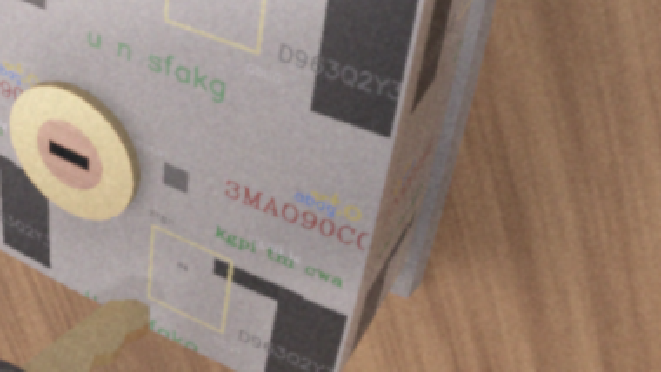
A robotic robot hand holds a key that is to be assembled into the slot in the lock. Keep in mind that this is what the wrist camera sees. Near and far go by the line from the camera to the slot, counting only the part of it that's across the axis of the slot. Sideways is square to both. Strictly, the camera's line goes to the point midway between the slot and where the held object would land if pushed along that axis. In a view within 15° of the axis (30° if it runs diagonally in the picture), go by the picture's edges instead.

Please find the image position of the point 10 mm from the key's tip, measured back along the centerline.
x=101, y=340

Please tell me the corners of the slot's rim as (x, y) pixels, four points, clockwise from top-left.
x=48, y=138, x=89, y=157, x=89, y=172, x=48, y=152

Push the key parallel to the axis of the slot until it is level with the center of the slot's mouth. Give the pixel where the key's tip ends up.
x=191, y=255

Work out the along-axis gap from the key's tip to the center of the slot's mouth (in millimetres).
15.0

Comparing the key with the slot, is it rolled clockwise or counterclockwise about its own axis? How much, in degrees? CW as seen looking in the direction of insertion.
0°

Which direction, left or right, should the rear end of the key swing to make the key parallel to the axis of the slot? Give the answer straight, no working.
Right

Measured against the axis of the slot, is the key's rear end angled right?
No

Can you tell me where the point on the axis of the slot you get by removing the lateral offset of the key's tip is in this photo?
x=12, y=199

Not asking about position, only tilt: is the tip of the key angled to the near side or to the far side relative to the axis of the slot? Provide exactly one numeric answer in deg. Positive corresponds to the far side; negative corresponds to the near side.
+2

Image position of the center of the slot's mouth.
x=68, y=155

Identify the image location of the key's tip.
x=142, y=308
